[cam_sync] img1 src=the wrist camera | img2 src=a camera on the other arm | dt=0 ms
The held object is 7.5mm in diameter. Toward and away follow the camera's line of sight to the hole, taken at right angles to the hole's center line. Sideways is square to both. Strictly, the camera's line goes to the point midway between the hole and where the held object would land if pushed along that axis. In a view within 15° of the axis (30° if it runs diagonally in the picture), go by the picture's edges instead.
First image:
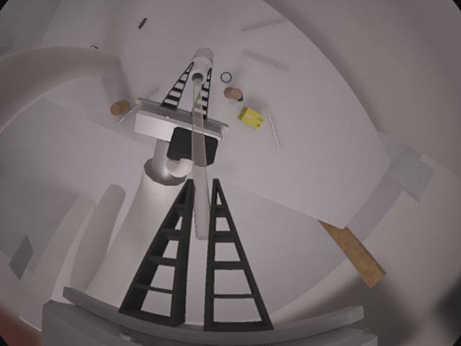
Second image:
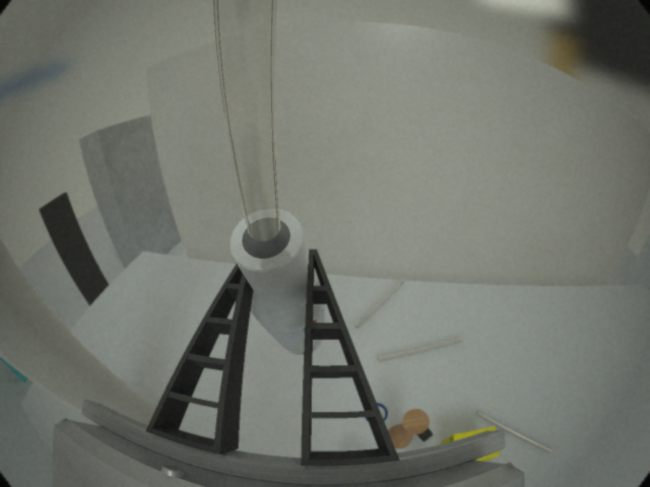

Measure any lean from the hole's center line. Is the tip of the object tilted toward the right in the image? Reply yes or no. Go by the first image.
no
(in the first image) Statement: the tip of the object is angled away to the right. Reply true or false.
false
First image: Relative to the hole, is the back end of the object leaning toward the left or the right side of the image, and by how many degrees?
Toward the right side, 5 degrees
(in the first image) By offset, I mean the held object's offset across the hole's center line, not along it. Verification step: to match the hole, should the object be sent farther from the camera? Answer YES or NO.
NO
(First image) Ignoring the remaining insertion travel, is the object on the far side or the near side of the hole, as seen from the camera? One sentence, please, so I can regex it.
It is on the far side.
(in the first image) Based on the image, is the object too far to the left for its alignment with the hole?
No
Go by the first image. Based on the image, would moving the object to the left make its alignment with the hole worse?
No
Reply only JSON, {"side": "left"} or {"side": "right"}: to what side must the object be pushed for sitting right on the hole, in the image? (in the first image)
{"side": "left"}
